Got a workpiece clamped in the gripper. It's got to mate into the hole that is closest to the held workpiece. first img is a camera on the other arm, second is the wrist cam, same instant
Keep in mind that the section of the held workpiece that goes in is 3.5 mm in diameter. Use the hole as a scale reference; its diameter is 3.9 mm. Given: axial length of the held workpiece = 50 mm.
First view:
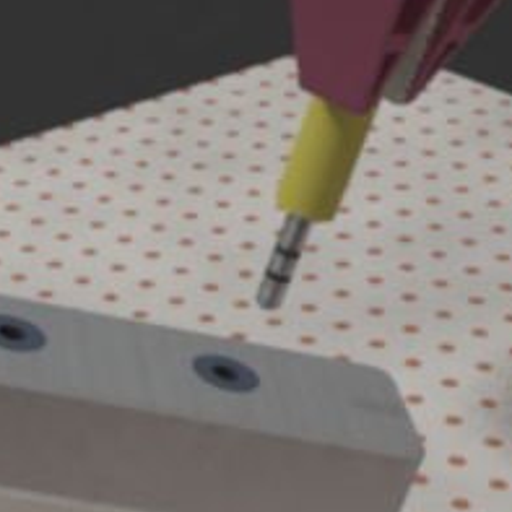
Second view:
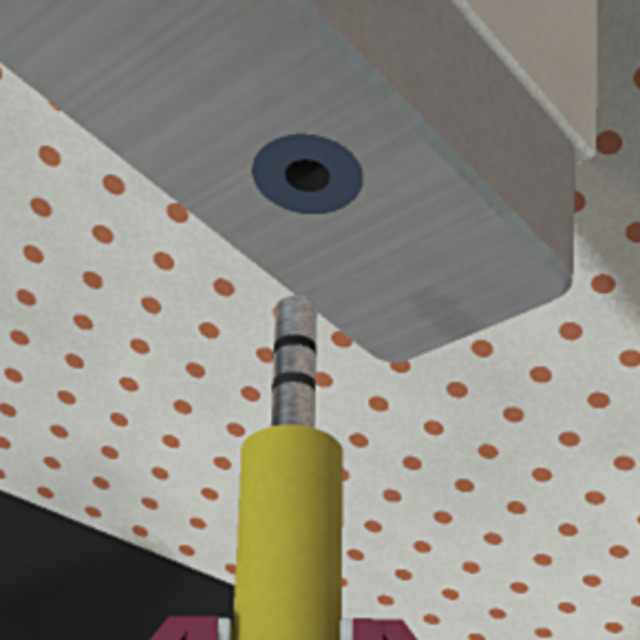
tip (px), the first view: (266, 306)
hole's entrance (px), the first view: (225, 373)
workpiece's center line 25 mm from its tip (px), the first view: (335, 126)
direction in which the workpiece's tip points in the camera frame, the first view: [-0.28, 0.83, 0.48]
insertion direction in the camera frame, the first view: [-0.24, 0.81, 0.53]
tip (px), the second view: (296, 304)
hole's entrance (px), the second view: (307, 175)
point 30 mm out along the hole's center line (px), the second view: (272, 489)
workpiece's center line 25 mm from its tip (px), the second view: (288, 579)
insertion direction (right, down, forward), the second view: [0.08, -0.93, 0.37]
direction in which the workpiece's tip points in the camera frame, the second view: [0.01, -0.93, 0.37]
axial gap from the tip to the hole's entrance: 11.4 mm
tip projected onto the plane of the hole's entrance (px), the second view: (308, 194)
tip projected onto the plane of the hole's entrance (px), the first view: (239, 381)
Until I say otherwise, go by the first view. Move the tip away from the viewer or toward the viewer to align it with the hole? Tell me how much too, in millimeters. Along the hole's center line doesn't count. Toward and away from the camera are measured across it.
away, 0.8 mm
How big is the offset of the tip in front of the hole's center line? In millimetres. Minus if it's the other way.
+0.8
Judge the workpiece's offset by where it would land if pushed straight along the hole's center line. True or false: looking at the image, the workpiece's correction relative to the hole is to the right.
False
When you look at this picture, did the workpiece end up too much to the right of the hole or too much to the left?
right
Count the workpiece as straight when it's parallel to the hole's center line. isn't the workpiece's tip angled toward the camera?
yes
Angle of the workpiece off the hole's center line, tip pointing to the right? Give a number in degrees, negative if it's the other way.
-1
